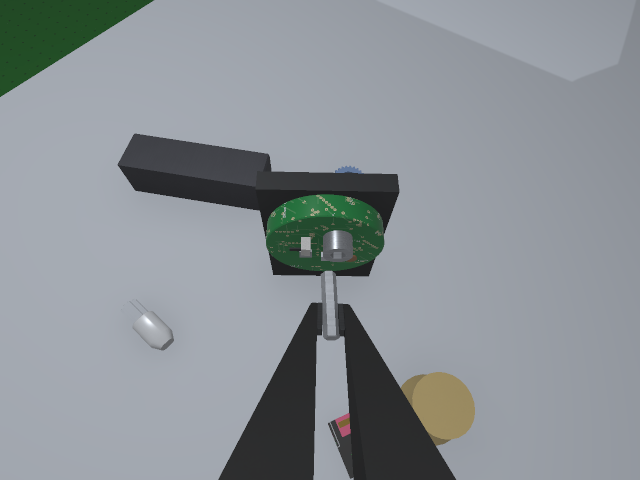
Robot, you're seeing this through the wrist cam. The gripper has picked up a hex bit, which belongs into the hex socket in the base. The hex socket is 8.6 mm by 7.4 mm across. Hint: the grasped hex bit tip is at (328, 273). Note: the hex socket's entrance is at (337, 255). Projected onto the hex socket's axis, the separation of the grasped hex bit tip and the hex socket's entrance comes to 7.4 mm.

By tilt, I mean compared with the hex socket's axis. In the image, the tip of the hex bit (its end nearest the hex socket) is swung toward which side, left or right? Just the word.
left
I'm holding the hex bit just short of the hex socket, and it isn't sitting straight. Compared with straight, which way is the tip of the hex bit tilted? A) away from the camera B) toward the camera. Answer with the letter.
A
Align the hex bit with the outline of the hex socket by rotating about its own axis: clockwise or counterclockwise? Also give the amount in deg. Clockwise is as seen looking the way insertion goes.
Hard to tell from this view: probably between 28 degrees clockwise and 4 degrees counterclockwise. A closer look or another angle would help.
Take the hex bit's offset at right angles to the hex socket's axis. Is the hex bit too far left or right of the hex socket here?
left
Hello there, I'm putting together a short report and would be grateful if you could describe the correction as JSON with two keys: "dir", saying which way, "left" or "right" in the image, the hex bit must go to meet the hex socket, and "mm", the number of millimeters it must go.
{"dir": "right", "mm": 5.1}
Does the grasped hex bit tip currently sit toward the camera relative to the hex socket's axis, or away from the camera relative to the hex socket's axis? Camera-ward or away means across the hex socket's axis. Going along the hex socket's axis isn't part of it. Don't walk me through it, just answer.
Away
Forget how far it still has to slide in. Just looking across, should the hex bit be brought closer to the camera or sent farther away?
closer
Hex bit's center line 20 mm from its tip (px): (330, 309)
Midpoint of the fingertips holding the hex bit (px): (330, 306)
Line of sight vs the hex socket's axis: 64 degrees
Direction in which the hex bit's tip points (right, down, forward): [-0.03, -0.86, 0.51]
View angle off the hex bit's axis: 63 degrees
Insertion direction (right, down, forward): [0.00, -0.89, 0.46]
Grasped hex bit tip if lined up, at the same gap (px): (338, 268)
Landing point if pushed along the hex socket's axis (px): (328, 260)
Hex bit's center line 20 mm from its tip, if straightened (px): (328, 310)
